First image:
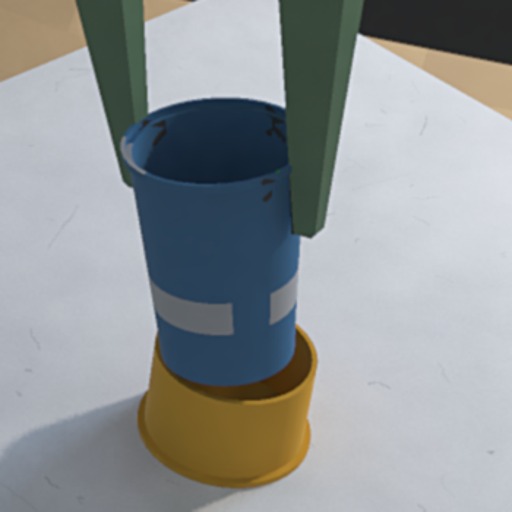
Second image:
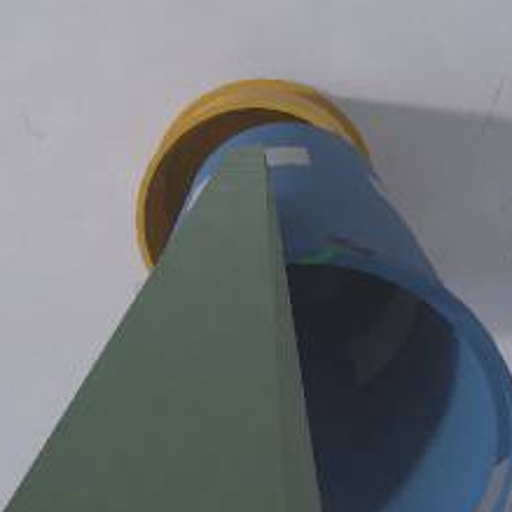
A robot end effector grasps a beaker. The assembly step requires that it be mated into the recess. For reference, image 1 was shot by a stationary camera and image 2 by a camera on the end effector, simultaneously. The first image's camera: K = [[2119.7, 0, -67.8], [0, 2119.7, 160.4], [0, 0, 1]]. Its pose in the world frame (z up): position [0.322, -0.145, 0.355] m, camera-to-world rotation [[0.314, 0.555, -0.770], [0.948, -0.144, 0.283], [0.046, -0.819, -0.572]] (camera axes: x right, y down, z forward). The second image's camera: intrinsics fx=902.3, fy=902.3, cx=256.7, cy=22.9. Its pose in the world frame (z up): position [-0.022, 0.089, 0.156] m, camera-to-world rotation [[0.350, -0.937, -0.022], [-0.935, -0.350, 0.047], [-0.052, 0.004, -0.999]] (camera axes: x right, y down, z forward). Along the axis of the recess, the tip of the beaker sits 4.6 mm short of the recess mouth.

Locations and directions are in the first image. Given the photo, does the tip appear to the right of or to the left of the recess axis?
left
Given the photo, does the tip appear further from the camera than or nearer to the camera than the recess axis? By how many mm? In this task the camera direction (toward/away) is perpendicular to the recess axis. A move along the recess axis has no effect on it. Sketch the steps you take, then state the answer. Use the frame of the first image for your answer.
The first image: tip at [227, 348], recess at [236, 350]
The second image: tip at [286, 217], recess at [255, 220]
Let g be the gap along the axis, d the offset away from the first image's camera, and s the offset to the right in the first image
s ≈ -2.3 mm
In the first image it looks 0.1 mm out along the axis: 0.78 g + 0.63 d = 0.1
In the second image it looks 5.2 mm across the axis (right is positive): -0.61 d - 0.79 s = 5.2
Solving: g = 4.6 mm, d = -5.5 mm
Answer: 5.5 mm nearer
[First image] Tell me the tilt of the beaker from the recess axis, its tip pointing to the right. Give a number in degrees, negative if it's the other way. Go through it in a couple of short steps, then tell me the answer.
Tip at [227, 348]
50 mm back along its center line: [217, 182]
If it were straight, that would be at [252, 194]
The difference has a component of 36.3 px to the left
At about 4.03 px/mm, that's 36.3 / 4.03 = 9.0 mm
Its rear end leans asin(9.0 / 50) = 10° that way, so its tip points to the right
Answer: 10
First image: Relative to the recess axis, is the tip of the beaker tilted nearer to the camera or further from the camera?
nearer
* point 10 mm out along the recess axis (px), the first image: [241, 321]
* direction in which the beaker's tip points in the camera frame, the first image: [0.11, 0.88, 0.47]
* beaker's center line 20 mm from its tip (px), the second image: [290, 271]
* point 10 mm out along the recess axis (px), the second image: [252, 233]
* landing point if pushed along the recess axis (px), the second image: [287, 212]
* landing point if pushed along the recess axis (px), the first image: [225, 361]
